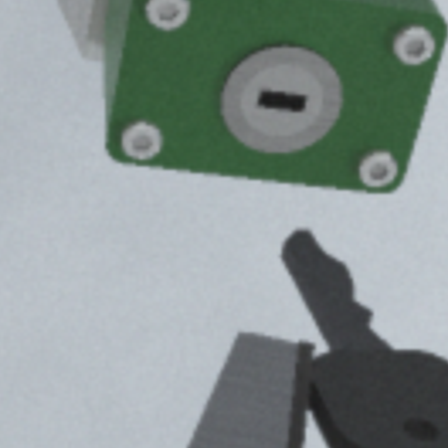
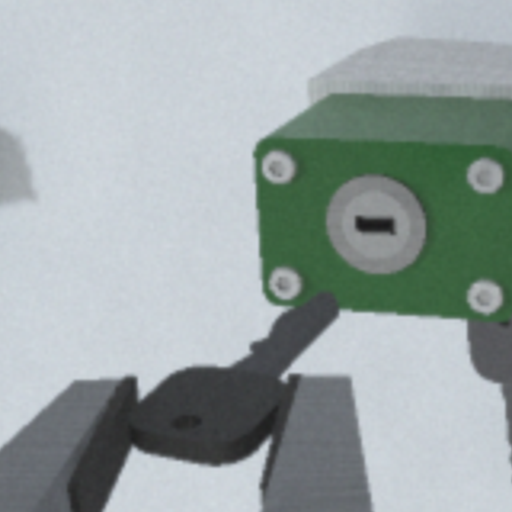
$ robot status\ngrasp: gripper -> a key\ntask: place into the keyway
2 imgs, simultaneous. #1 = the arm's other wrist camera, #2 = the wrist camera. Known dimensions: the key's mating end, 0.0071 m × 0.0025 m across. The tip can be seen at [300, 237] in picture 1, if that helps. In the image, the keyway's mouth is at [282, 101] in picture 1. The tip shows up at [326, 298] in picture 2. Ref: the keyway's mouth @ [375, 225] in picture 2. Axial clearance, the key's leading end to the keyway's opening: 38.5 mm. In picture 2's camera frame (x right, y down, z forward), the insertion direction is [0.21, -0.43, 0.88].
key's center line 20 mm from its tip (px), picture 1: [348, 322]
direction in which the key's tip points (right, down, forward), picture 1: [-0.34, -0.40, 0.85]
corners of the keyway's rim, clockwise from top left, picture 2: [355, 216], [395, 218], [396, 234], [356, 232]
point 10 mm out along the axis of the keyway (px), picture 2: [360, 241]
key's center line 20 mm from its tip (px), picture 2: [268, 354]
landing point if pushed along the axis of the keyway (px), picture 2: [389, 225]
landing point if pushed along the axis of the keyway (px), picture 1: [265, 99]
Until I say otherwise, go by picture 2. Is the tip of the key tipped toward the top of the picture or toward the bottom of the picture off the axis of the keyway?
up
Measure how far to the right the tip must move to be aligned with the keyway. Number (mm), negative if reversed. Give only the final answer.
-3
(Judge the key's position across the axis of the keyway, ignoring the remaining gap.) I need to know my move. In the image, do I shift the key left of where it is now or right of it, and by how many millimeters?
Left of it, 3 mm
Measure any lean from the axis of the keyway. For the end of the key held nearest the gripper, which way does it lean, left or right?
left
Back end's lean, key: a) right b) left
b
